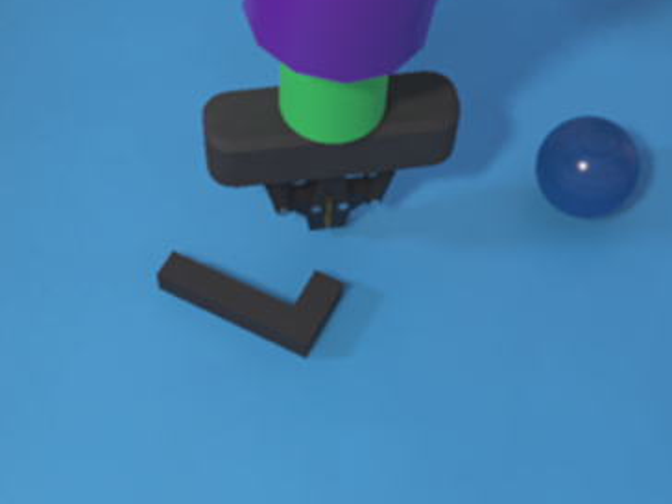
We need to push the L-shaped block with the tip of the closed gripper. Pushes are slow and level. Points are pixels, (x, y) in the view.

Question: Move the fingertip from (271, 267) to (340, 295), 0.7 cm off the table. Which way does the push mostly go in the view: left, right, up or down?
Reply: right

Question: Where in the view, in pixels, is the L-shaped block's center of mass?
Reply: (256, 303)

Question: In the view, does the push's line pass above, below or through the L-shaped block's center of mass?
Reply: Above it

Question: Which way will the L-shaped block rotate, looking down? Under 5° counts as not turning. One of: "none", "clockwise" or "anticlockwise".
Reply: clockwise
